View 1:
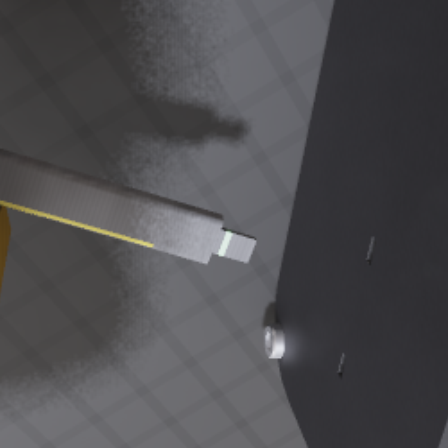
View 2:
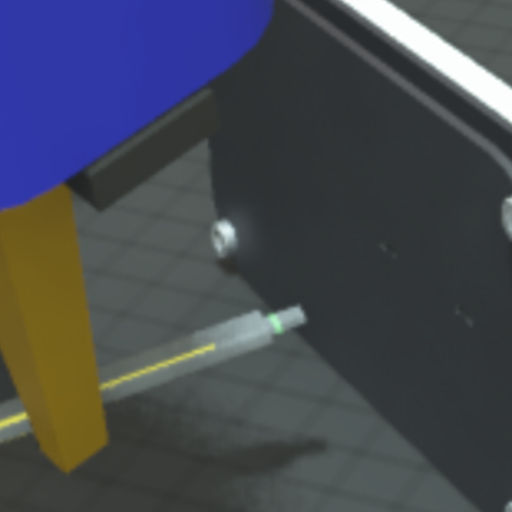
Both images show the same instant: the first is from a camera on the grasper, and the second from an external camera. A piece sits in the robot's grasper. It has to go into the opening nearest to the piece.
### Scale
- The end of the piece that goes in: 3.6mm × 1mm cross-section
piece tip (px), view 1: x=251, y=250
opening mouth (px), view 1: x=371, y=251
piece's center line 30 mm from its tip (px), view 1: x=32, y=186
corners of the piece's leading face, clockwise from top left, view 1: x=256, y=237, x=257, y=240, x=247, y=263, x=246, y=260
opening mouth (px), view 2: x=388, y=248
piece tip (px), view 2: x=302, y=313
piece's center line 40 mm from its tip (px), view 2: x=26, y=413
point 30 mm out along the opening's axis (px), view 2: x=196, y=307
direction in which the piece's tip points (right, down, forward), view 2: [0.94, -0.32, 0.13]
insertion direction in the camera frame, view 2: [0.89, -0.21, 0.41]
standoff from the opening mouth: 15.3 mm
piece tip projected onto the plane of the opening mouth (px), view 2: x=398, y=283
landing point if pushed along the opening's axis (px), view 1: x=356, y=247

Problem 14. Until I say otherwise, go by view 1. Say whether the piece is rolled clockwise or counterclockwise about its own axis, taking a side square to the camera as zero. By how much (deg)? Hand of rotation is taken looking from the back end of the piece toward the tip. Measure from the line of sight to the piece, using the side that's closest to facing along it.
Unclear from this view: somewhere between 38° clockwise and 6° clockwise. A closer look or another angle would help.

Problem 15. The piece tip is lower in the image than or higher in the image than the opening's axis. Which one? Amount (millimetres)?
higher, 0.5 mm

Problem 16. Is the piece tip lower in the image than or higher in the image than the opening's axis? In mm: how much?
higher, 0.5 mm

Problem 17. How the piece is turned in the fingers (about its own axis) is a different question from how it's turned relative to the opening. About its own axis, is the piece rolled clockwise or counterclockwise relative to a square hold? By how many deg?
Unclear from this view: somewhere between 9° counterclockwise and 40° counterclockwise. A closer look or another angle would help.

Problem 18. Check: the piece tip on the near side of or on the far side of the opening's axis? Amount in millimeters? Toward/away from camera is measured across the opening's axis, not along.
far side, 5.0 mm

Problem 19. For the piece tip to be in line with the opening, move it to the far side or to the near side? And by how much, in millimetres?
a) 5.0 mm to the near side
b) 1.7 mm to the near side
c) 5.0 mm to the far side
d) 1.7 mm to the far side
a

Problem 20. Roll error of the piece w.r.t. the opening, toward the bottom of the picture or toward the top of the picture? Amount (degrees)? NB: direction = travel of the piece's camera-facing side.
Can't tell exactly from this view: somewhere between 23° up and 8° down. I'd look again from closer, or from another side.

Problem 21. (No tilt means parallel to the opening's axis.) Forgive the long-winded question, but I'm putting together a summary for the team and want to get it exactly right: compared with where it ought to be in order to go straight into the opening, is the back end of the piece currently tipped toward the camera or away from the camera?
Away

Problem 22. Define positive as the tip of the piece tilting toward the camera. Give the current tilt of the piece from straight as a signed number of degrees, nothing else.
2

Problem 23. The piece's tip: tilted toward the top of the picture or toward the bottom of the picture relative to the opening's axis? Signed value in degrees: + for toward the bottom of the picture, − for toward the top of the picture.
+17

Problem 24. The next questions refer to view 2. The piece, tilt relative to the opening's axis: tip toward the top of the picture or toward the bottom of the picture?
up

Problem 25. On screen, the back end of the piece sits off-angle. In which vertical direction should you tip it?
Up
